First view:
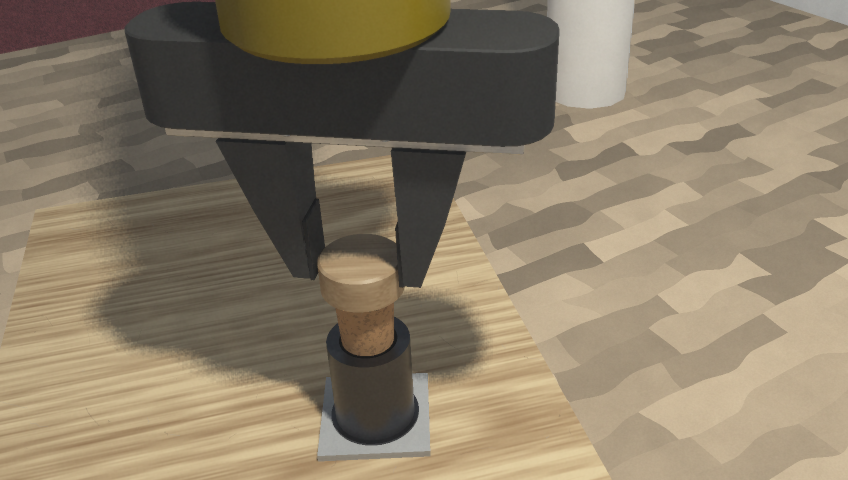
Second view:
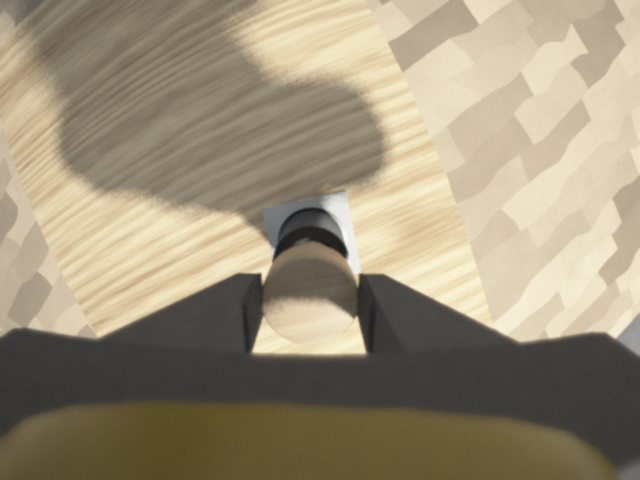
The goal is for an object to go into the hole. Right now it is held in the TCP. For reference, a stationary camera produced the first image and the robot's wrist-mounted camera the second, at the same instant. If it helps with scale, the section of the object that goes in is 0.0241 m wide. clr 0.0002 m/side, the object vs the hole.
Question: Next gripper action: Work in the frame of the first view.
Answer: It's lined up and straight, so guide it straight in.
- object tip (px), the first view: [367, 338]
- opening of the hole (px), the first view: [368, 338]
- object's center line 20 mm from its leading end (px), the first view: [364, 300]
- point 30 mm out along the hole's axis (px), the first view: [362, 281]
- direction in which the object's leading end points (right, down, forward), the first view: [0.02, 0.83, 0.56]
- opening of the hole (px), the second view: [311, 264]
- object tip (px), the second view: [310, 265]
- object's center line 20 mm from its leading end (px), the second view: [310, 280]
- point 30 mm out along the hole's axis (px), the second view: [310, 289]
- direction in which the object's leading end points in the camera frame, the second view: [-0.02, -0.24, 0.97]
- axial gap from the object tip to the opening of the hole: 0.2 mm
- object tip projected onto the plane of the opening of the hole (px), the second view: [310, 265]
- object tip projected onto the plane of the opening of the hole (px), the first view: [367, 338]
